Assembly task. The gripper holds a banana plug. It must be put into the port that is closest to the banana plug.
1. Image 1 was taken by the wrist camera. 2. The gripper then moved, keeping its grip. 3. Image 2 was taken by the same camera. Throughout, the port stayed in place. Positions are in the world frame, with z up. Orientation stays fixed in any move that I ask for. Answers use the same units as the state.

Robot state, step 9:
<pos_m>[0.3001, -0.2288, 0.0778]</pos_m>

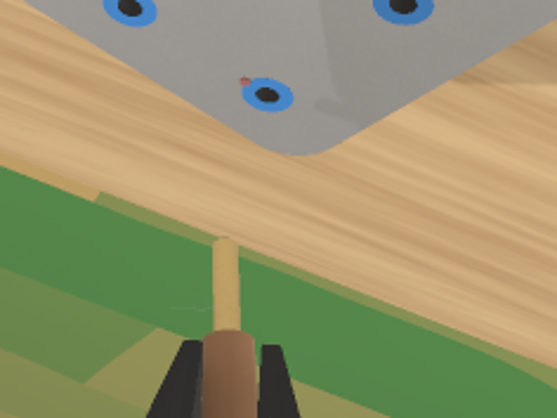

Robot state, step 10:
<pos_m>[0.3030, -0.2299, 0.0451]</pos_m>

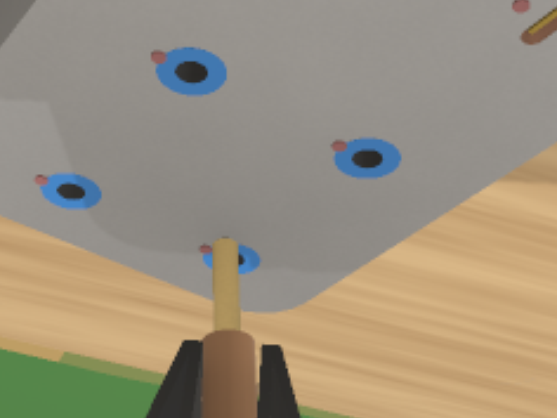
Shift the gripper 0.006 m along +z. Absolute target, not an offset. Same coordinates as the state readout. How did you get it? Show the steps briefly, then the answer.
Now at [0.3030, -0.2299, 0.0451]
Move by [0.0000, 0.0000, 0.0060]
x: 0.3030 + 0.0000 = 0.3030
y: -0.2299 + 0.0000 = -0.2299
z: 0.0451 + 0.0060 = 0.0511
Final answer: [0.3030, -0.2299, 0.0511]

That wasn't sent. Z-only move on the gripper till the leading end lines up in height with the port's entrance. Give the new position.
[0.3030, -0.2299, 0.0437]
